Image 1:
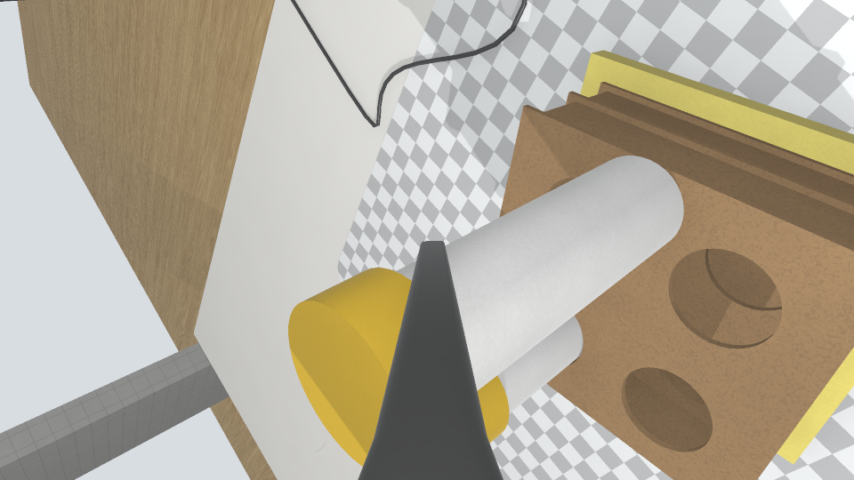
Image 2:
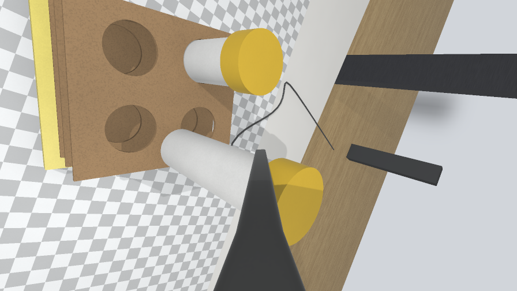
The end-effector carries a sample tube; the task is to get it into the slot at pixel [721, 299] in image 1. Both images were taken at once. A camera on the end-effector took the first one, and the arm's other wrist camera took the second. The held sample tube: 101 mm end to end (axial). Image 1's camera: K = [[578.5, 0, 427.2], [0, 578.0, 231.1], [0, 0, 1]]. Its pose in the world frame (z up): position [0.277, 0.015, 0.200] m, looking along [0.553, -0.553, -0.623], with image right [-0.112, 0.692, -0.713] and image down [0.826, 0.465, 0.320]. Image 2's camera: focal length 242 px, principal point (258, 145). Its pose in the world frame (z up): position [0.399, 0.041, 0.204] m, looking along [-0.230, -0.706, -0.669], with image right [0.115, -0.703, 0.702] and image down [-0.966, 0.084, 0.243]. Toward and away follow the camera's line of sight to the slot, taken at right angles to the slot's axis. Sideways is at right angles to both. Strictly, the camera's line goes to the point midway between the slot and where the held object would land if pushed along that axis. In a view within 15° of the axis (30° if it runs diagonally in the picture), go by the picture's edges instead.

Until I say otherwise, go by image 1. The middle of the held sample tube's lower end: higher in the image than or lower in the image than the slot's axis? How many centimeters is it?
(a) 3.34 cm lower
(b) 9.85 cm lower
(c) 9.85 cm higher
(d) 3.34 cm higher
d

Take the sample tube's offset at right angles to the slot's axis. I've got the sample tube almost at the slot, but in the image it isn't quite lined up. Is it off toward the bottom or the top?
top

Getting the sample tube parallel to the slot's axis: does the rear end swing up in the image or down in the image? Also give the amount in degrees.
Up, 1°

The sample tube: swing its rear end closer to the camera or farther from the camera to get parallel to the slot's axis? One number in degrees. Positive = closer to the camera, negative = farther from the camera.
+1
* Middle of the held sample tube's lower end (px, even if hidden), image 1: (635, 202)
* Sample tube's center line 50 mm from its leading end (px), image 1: (526, 272)
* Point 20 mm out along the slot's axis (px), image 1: (688, 331)
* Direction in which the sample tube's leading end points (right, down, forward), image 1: [0.71, -0.34, 0.61]
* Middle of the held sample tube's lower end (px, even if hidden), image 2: (179, 148)
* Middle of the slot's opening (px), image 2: (132, 129)
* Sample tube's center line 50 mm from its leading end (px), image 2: (223, 169)
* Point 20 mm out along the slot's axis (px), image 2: (145, 136)
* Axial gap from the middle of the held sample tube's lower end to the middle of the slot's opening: 0.05 cm
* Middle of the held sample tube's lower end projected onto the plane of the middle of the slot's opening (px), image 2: (179, 148)
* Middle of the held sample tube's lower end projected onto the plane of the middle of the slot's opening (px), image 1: (636, 202)

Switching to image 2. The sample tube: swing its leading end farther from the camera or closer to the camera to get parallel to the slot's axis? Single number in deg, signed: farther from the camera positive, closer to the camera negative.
-1

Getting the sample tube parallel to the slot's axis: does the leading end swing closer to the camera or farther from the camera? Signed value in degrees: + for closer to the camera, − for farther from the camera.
+1
